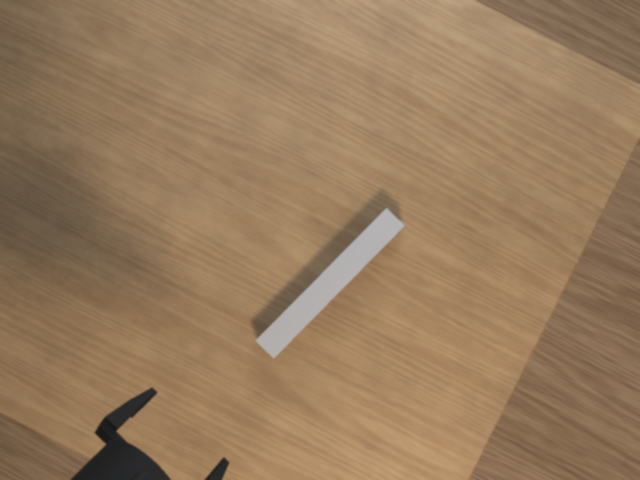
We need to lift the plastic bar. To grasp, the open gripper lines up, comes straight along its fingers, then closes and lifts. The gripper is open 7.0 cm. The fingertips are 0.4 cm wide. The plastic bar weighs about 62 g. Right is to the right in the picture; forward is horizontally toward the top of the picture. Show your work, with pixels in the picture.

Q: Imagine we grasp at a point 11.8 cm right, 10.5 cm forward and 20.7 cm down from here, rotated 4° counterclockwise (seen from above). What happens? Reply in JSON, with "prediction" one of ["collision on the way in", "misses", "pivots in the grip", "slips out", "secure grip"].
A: Open fingertips: (312, 258) and (363, 301)
Their height above the table: -7.2 cm
Way in: a finger hits the table at (308, 378).
Answer: {"prediction": "collision on the way in"}
